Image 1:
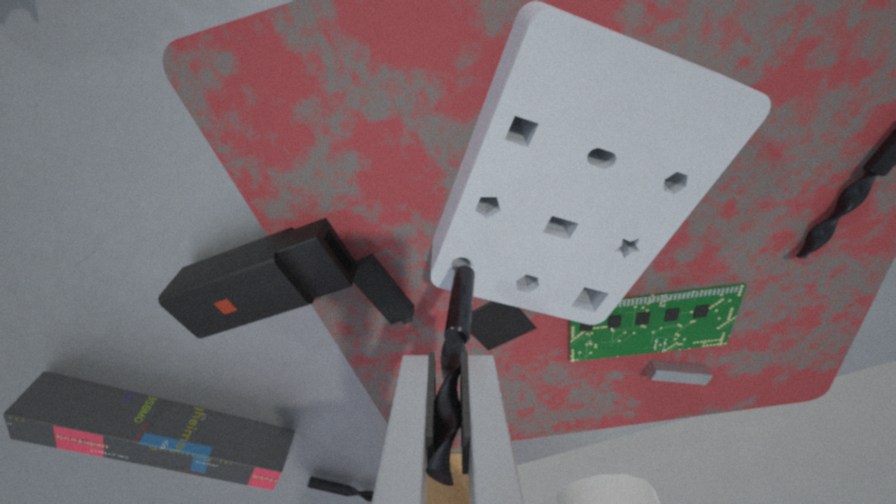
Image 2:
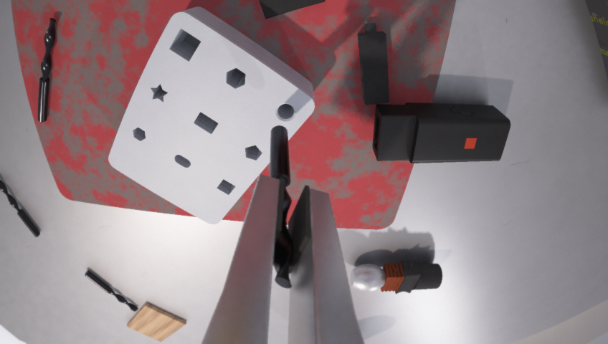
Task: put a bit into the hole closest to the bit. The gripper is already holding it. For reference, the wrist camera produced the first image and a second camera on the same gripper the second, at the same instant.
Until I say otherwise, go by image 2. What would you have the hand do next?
Swing the bit's rear end 5° left and 6° to the near side, pivoting on its leading end. Shift the bit 1.8 mm right and 5.2 mm to the near side. Then push it straight in.
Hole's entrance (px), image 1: [461, 266]
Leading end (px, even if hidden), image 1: [464, 273]
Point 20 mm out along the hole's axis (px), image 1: [462, 302]
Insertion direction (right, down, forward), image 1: [0.00, -0.60, 0.80]
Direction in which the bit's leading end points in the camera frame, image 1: [0.10, -0.53, 0.84]
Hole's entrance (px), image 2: [285, 112]
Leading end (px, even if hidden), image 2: [279, 131]
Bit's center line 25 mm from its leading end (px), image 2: [279, 167]
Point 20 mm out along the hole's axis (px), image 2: [283, 131]
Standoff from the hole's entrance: 10.5 mm
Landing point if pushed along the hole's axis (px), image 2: [280, 121]
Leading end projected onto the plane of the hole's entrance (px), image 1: [463, 255]
